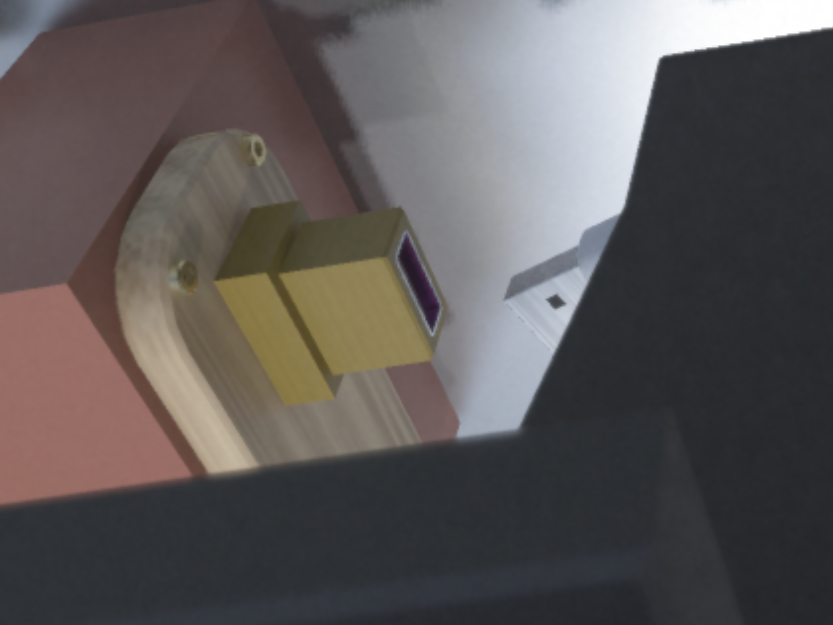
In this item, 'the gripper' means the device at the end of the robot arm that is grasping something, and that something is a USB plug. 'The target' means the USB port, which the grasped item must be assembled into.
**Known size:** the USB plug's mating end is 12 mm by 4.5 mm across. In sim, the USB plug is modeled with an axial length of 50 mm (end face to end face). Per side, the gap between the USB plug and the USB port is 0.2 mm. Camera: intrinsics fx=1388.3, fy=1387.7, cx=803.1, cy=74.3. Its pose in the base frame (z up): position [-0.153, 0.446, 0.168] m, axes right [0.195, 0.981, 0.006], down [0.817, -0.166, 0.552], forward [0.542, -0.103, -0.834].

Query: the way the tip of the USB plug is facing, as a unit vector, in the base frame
[0.35, -0.94, -0.04]
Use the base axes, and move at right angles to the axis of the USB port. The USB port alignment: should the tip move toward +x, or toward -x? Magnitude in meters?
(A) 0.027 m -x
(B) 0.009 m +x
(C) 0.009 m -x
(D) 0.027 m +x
C
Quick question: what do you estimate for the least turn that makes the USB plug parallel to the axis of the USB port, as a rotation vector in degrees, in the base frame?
[-2, 0, -20]
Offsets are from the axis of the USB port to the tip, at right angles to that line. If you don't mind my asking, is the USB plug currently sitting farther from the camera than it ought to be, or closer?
farther
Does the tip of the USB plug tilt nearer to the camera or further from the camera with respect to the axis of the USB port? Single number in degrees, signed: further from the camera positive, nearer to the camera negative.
+15
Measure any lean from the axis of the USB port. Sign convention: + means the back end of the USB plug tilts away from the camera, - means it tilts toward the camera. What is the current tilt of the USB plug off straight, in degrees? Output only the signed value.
-15
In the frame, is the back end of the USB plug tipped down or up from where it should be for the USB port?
up
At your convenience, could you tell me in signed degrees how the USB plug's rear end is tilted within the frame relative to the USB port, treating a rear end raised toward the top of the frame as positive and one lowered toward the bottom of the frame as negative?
+14°
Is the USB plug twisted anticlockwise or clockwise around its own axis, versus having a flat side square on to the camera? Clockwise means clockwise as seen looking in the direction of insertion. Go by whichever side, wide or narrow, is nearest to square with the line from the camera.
anticlockwise
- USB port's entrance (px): (419, 283)
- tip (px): (536, 320)
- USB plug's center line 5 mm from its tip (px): (568, 305)
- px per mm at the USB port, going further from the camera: 3.3
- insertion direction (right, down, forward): [-0.98, 0.17, 0.10]
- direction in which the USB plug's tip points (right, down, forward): [-0.85, 0.42, 0.32]
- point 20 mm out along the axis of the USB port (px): (578, 258)
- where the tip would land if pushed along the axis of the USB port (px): (443, 334)
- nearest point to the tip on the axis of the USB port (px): (513, 268)
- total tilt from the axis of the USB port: 21°
